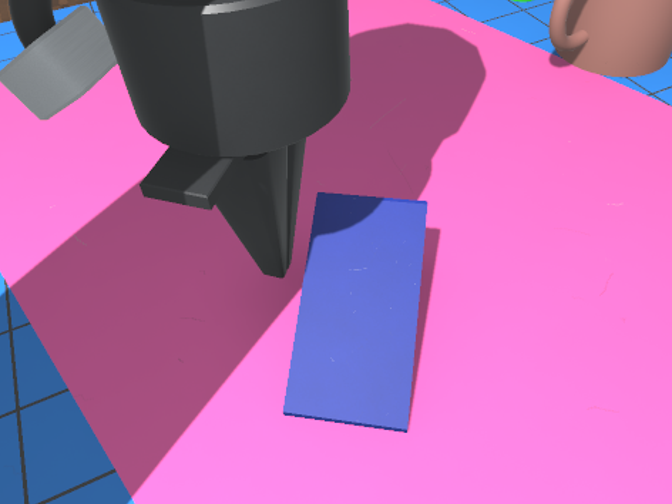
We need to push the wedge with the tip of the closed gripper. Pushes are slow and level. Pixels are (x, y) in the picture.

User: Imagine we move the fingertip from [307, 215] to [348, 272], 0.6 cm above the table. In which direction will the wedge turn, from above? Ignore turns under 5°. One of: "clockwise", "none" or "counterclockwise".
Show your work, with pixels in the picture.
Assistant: In the picture, it goes mostly down.
The center of mass is at [363, 288]. Projected to the push's height, it's at [363, 299].
The push's line passes through the center of mass.
Pushing down, through the center of mass, slides it with almost no turn.
Answer: none
